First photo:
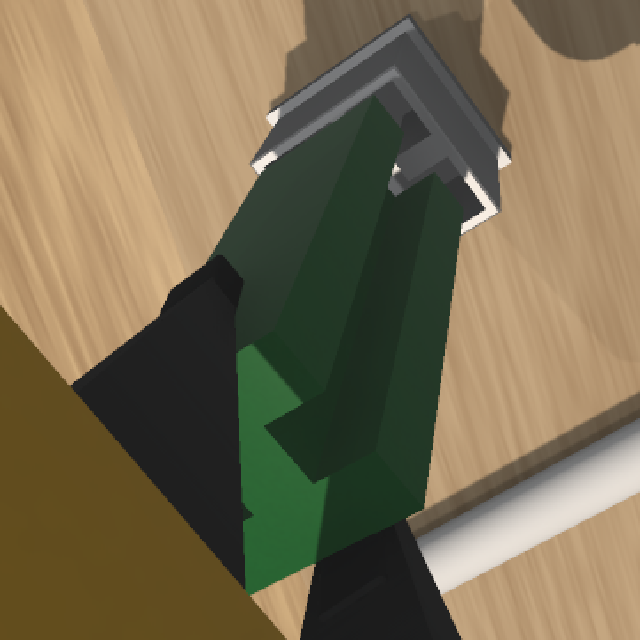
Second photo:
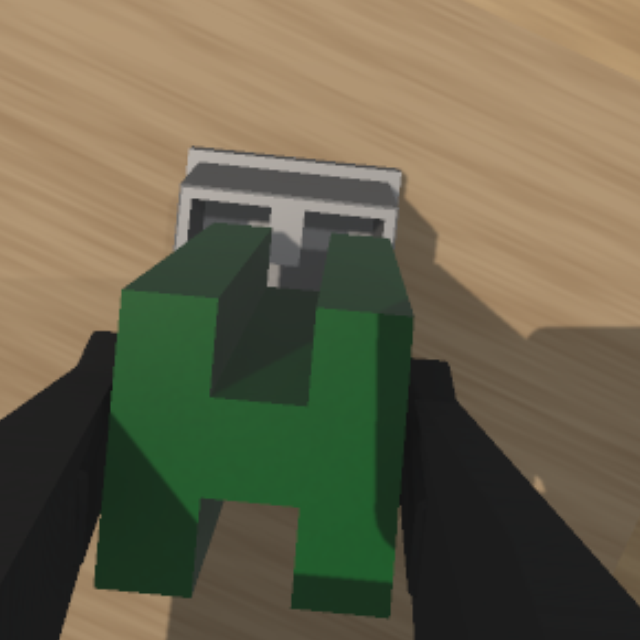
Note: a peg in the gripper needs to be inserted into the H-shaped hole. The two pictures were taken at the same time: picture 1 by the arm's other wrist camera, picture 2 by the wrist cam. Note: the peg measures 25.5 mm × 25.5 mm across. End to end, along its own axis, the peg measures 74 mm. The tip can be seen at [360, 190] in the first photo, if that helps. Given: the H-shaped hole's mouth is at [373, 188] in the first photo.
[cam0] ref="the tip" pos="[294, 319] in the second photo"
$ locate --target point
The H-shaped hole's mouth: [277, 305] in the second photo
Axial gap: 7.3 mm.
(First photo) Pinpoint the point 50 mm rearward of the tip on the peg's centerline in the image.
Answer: [302, 350]

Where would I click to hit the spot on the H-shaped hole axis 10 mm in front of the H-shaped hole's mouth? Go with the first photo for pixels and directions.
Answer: [367, 208]

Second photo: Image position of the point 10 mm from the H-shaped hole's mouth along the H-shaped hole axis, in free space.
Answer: [275, 321]

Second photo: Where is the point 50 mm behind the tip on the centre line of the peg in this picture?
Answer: [271, 393]

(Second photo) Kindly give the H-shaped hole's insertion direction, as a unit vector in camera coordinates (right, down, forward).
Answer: [0.01, -0.02, 1.00]

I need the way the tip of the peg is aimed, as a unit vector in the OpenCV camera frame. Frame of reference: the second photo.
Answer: [0.03, 0.06, 1.00]

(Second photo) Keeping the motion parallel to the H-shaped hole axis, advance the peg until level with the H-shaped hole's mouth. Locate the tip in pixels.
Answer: [295, 307]

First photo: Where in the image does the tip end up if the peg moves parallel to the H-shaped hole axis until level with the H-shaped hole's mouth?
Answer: [365, 176]

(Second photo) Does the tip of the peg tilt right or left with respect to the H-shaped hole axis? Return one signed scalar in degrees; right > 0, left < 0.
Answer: 1

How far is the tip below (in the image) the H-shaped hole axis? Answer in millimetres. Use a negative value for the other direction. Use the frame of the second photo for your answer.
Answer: 0

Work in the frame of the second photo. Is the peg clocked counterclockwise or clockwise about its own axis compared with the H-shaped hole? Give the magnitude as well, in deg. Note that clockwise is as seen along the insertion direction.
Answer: counterclockwise, 1 deg

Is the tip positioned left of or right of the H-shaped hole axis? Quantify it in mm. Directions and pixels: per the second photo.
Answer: right, 3 mm

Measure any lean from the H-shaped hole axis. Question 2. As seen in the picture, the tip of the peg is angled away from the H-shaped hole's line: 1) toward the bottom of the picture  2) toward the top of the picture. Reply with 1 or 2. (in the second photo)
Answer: 1
